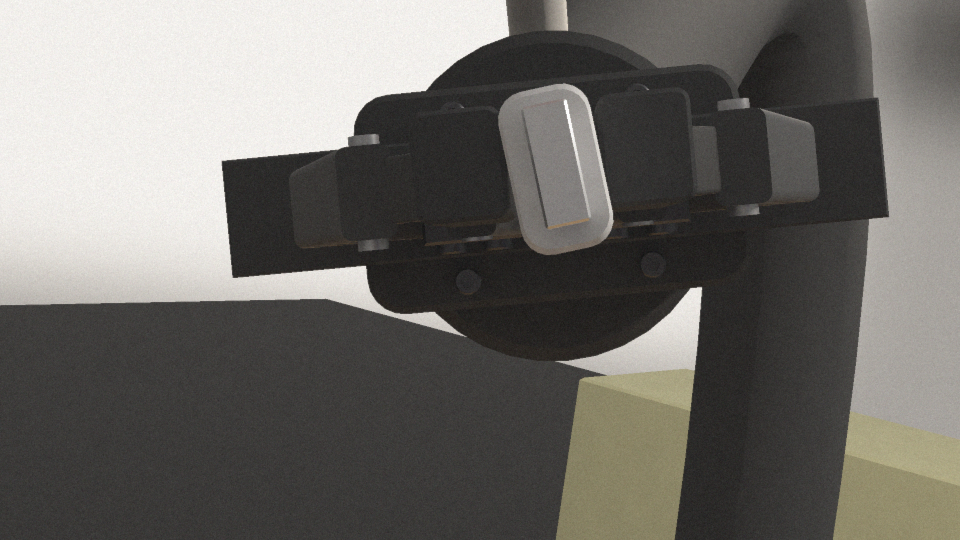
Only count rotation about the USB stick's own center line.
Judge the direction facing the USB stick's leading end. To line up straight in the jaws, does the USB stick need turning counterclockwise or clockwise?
clockwise
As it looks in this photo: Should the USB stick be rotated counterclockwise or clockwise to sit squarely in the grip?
clockwise
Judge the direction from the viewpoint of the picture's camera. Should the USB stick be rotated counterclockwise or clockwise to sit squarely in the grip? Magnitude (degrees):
7 degrees clockwise
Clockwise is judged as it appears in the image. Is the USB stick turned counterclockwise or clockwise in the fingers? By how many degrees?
7 degrees counterclockwise
